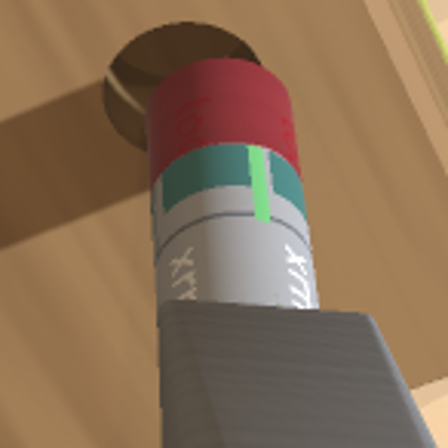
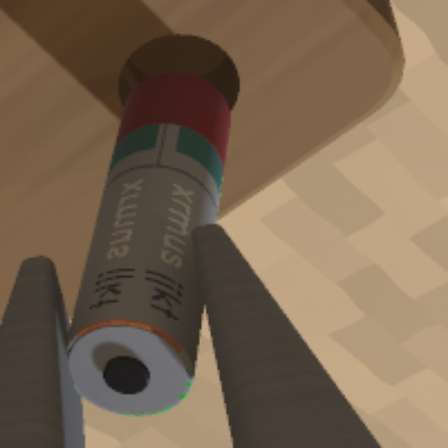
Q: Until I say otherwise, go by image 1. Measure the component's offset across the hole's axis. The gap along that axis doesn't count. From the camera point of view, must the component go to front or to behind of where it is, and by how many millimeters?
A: To front, 2 mm

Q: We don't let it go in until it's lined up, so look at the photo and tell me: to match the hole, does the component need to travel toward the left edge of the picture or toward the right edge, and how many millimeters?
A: Toward the left edge, 3 mm

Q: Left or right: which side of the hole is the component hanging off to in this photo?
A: right

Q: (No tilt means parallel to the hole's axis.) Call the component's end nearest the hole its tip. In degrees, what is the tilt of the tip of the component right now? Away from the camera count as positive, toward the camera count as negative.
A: -7°
